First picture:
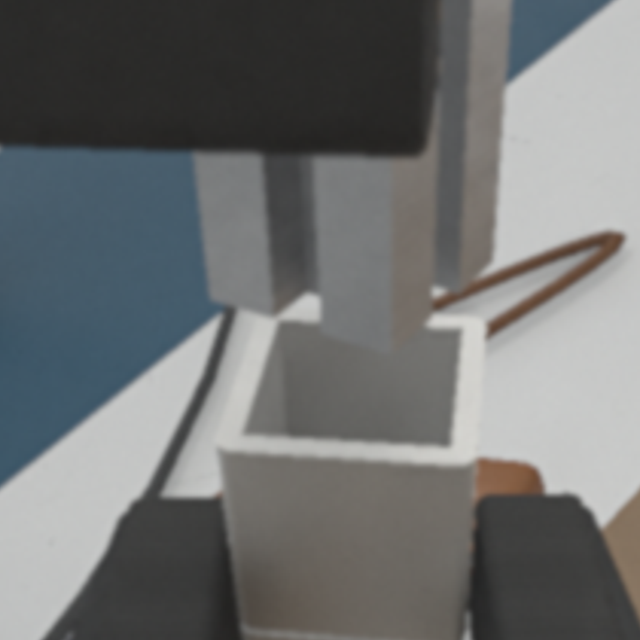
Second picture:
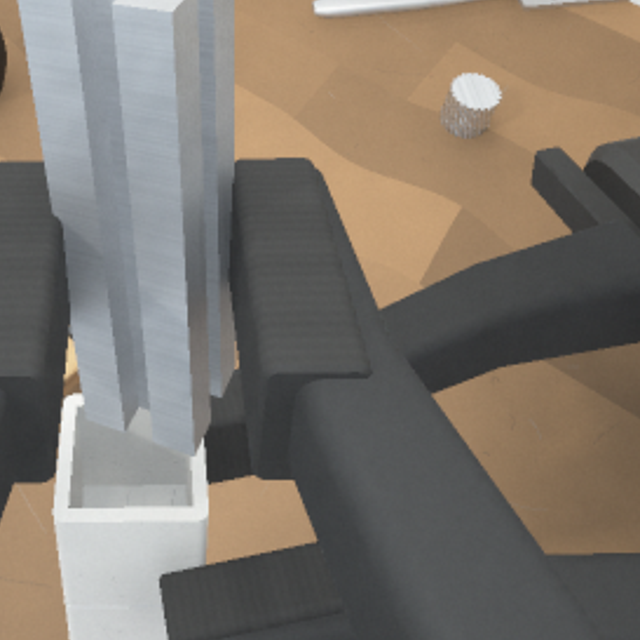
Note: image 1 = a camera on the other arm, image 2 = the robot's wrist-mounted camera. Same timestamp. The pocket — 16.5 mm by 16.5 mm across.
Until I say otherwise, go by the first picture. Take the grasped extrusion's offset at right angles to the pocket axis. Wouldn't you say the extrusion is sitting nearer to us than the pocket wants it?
Yes

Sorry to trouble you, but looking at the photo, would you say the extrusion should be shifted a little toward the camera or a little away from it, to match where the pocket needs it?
away

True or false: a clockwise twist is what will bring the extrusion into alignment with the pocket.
False

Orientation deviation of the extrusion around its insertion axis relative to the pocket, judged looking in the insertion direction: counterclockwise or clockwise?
clockwise

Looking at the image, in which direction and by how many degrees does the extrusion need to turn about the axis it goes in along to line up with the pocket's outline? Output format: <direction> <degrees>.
counterclockwise 25

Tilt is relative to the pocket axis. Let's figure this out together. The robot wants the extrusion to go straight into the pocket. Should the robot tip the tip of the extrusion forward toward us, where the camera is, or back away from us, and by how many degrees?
Back away from us, 3 degrees.

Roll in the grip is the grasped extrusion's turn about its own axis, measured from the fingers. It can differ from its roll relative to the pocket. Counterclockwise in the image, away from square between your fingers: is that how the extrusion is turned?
No
